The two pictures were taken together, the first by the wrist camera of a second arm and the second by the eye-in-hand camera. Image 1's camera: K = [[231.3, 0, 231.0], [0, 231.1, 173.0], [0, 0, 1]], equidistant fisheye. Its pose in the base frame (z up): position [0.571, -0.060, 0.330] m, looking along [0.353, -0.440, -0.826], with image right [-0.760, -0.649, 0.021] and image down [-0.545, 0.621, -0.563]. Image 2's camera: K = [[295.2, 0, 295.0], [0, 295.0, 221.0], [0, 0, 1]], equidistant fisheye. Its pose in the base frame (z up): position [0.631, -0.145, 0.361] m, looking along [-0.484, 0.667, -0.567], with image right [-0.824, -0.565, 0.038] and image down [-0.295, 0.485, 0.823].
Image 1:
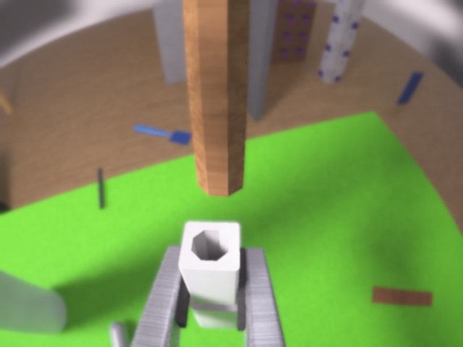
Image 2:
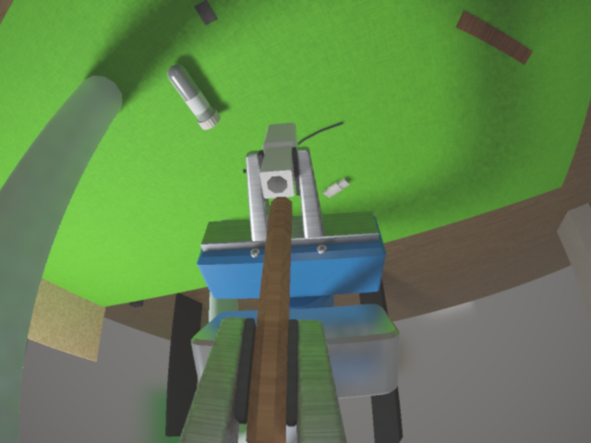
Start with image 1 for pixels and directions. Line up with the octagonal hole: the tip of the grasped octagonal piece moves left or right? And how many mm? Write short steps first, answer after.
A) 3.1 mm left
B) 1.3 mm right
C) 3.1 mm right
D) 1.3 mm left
Tip at (221, 182), octagonal hole at (210, 244)
Gap along the axis ≈ 16.6 mm
Pushed straight in, it lands at (223, 237)
Its miss has a component of 13.8 px right
Scale that way ≈ 4.52 px/mm
Offset = 13.8 / 4.52 = 3.1 mm
Answer: A
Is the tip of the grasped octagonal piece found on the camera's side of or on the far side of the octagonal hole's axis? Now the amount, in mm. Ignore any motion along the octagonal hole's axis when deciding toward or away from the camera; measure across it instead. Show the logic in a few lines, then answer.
Image 1: tip at (221, 182), octagonal hole at (210, 244)
Image 2: tip at (281, 204), octagonal hole at (277, 184)
Let g be the gap along the axis, d the offset away from image 1's camera, and s the offset to the right in image 1
s ≈ 3.1 mm
In image 1 it looks 10.3 mm out along the axis: 0.55 g + 0.84 d - 0.05 s = 10.3
In image 2 it looks 6.8 mm out along the axis: 0.54 g - 0.79 d - 0.28 s = 6.8
Solving: g = 16.6 mm, d = 1.6 mm
Answer: Far side, 1.6 mm
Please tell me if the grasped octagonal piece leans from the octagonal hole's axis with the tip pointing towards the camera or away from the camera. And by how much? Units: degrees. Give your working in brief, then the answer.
Tip at (221, 182)
20 mm back along its center line: (218, 63)
If it were straight, that would be at (218, 63)
The difference has a component of 0.0 px towards the camera
At about 1.67 px/mm, that's 0.0 / 1.67 = 0.0 mm
Its rear end leans asin(0.0 / 20) = 0° that way
Answer: 0°
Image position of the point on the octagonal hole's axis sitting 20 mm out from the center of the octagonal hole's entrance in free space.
(202, 174)
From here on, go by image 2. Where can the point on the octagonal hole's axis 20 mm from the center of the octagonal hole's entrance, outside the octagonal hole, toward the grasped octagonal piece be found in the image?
(273, 215)
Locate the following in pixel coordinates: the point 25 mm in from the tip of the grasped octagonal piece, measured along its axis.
(277, 255)
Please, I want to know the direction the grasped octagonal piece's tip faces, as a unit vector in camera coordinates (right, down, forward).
[0.01, -0.64, 0.77]
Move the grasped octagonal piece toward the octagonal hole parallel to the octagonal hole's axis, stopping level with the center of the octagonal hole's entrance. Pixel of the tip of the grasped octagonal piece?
(283, 180)
